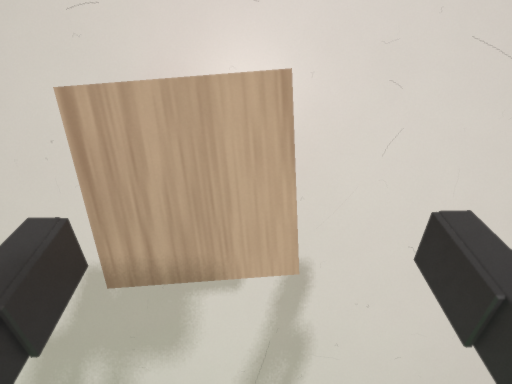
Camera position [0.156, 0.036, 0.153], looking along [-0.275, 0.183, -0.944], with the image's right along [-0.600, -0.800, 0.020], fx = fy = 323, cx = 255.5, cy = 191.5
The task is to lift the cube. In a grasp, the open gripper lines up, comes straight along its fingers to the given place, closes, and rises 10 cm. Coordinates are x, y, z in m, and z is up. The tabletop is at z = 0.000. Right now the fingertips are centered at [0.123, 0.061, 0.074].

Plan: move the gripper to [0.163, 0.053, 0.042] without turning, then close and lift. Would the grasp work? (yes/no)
yes

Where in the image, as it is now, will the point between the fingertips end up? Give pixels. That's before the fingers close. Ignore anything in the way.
[194, 93]

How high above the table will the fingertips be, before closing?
0.042 m
